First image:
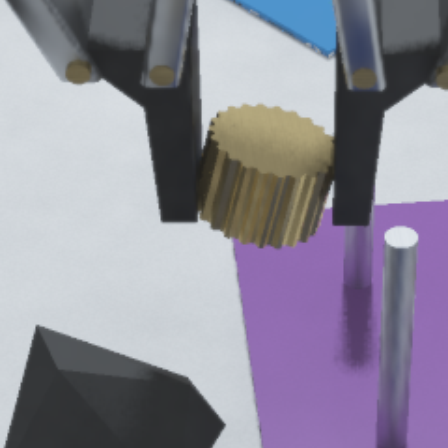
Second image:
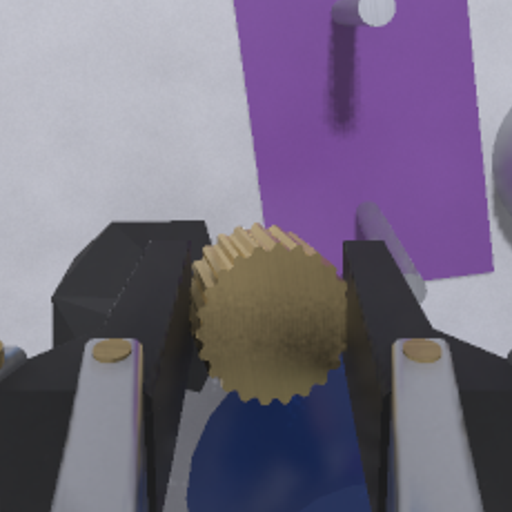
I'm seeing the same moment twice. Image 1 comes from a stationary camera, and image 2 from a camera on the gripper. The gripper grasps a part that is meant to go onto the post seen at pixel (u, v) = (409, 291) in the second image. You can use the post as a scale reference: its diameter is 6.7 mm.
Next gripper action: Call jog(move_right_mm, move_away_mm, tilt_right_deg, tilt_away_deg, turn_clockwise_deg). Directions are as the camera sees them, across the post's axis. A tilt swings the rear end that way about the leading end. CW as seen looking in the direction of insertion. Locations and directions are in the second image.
jog(27.7, 8.3, -14, 1, 0)
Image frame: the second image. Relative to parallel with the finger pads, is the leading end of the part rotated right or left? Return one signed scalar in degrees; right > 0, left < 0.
-13
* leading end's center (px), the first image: [255, 209]
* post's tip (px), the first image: [401, 237]
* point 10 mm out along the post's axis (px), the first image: [403, 197]
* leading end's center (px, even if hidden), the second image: [255, 294]
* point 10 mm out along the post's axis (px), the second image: [420, 312]
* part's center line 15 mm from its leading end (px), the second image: [274, 321]
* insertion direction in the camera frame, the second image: [0.00, -0.12, 0.99]
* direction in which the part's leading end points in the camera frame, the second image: [-0.22, -0.04, 0.97]
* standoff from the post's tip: 5.2 mm
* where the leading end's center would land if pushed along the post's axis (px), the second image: [255, 284]
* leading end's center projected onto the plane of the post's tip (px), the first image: [255, 230]
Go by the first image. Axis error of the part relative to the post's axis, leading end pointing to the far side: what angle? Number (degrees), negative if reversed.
-5
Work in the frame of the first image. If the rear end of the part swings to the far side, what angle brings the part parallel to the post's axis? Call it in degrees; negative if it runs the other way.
-5
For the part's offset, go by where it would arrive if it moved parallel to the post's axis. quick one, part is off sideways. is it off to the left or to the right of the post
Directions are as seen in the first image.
to the left
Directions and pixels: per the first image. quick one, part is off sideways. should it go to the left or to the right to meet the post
to the right
